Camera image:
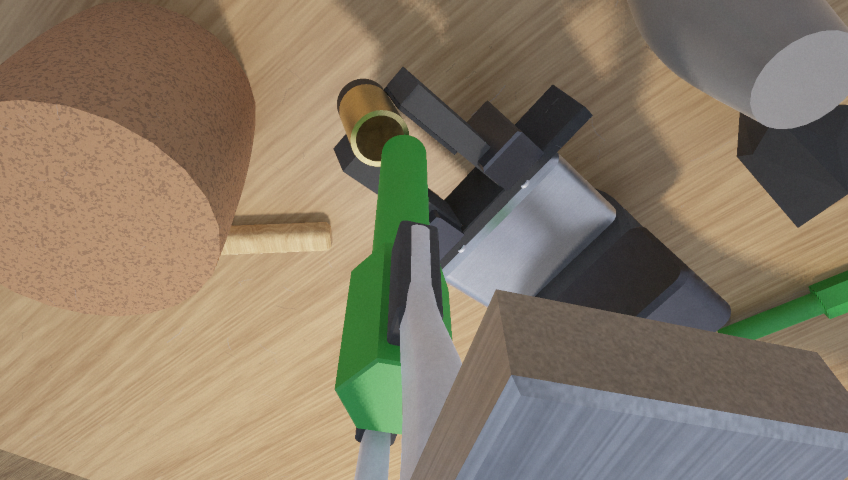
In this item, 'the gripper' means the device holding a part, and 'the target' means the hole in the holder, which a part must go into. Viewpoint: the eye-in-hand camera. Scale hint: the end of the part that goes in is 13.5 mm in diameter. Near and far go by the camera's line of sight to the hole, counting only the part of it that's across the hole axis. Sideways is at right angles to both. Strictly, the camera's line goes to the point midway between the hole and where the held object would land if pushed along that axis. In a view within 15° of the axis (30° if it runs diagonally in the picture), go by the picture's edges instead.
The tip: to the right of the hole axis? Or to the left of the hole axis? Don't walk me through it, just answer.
Right

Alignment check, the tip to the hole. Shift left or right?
Left

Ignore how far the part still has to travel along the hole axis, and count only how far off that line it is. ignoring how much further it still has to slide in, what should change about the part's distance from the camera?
make it closer

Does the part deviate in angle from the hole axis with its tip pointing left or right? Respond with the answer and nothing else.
Right

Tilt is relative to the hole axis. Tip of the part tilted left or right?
Right

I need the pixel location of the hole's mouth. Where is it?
[380, 139]

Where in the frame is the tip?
[404, 155]

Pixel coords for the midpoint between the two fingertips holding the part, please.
[398, 291]

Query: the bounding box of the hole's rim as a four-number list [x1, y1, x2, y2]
[356, 115, 404, 161]

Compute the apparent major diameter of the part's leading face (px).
45 px

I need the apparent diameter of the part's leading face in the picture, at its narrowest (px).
40 px

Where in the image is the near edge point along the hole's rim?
[369, 118]

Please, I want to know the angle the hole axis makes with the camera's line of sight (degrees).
24°

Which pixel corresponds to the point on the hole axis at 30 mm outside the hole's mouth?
[402, 183]

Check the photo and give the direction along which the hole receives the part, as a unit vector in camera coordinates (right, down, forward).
[-0.24, -0.51, 0.83]

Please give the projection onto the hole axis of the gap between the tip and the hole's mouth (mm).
2 mm

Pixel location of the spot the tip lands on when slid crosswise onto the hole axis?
[381, 141]

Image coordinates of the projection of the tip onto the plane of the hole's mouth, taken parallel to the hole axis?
[402, 152]
